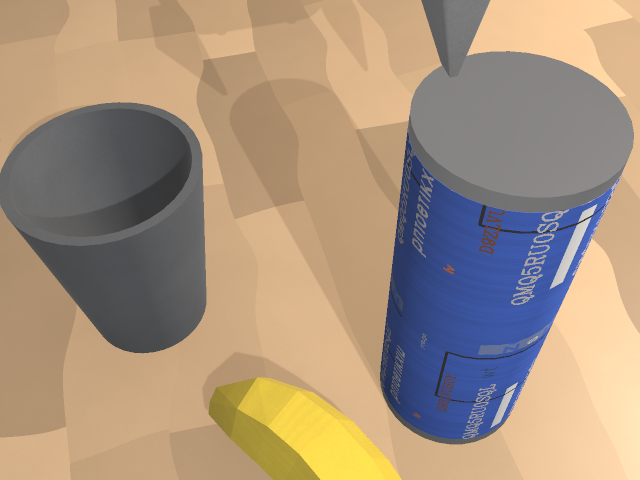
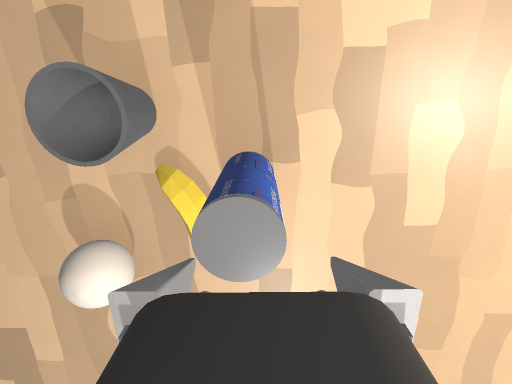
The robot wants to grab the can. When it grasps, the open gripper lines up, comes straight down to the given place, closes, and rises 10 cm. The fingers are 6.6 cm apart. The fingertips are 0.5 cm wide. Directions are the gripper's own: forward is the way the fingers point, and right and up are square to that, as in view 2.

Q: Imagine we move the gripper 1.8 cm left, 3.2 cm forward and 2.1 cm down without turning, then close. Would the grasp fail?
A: Yes

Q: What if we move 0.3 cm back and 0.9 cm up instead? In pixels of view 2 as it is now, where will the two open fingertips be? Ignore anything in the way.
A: (192, 248) and (333, 246)

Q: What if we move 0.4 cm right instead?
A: (203, 261) and (338, 260)
